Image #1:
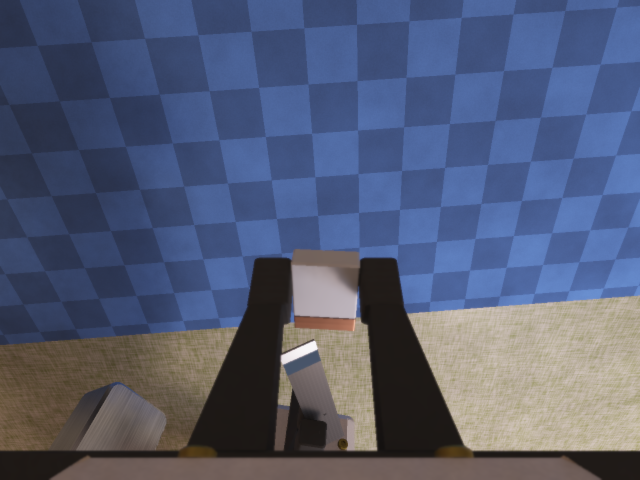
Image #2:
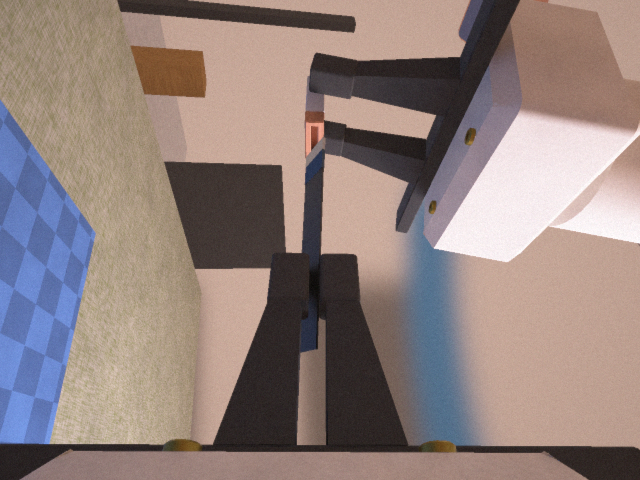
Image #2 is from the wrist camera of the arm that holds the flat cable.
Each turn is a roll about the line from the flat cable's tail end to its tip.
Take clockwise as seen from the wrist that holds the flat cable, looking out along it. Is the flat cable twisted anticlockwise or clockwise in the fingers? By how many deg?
25.3 degrees clockwise
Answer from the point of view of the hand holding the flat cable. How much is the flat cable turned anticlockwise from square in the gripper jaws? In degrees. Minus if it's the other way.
-25.3
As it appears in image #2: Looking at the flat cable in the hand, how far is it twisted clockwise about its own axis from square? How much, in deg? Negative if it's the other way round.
+25.3
